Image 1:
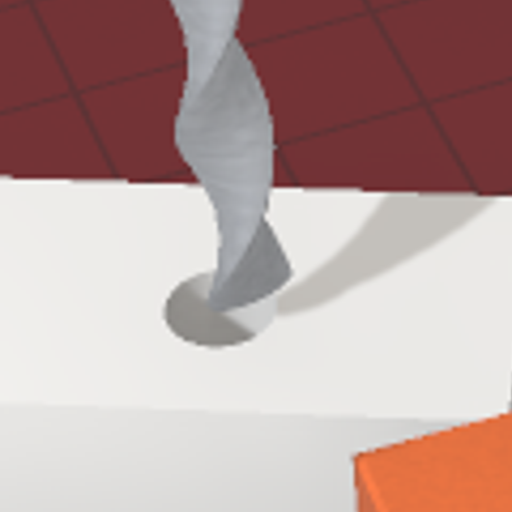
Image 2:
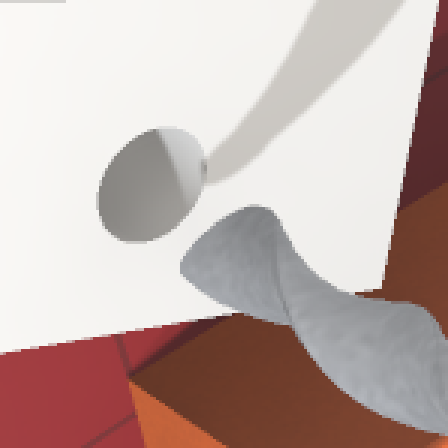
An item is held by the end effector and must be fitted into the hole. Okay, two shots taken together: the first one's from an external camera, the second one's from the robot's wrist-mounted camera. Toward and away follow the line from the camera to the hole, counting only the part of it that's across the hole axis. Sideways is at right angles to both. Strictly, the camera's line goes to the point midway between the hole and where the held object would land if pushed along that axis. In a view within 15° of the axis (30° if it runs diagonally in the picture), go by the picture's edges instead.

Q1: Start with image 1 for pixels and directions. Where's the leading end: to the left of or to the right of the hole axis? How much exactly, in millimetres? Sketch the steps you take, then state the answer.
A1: Leading end at (249, 288), hole at (221, 307)
Gap along the axis ≈ 5.5 mm
Pushed straight in, it lands at (254, 334)
Its miss has a component of 30.4 px to the right
Scale that way ≈ 11.61 px/mm
Offset = 30.4 / 11.61 = 2.6 mm
Answer: 2.6 mm right
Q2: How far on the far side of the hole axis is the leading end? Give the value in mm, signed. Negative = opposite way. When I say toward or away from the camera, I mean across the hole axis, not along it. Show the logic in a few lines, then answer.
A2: Image 1: leading end at (249, 288), hole at (221, 307)
Image 2: leading end at (222, 240), hole at (153, 185)
Let g be the gap along the axis, d the offset away from image 1's camera, and s the offset to the right in image 1
s ≈ 2.6 mm
In image 1 it looks 1.4 mm out along the axis: 0.73 g + 0.68 d = 1.4
In image 2 it looks 7.0 mm out along the axis: 0.65 g - 0.51 d + 0.56 s = 7.0
Solving: g = 5.5 mm, d = -3.9 mm
Answer: -3.9
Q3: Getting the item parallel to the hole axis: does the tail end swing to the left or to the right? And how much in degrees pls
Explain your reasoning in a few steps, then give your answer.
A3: Leading end at (249, 288)
30 mm back along its center line: (205, 22)
If it were straight, that would be at (222, 18)
The difference has a component of 17.7 px to the left
At about 12.34 px/mm, that's 17.7 / 12.34 = 1.4 mm
Its tail end leans asin(1.4 / 30) = 3° that way, so its leading end points to the right
Answer: 3 deg right
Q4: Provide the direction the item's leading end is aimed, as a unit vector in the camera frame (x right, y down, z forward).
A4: [0.06, 0.77, 0.63]
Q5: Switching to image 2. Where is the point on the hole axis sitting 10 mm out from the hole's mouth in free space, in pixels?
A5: (226, 227)
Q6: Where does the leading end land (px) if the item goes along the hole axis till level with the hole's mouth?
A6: (182, 217)
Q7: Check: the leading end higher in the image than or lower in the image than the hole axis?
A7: lower
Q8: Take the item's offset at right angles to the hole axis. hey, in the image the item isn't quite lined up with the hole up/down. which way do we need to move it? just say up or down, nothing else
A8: up
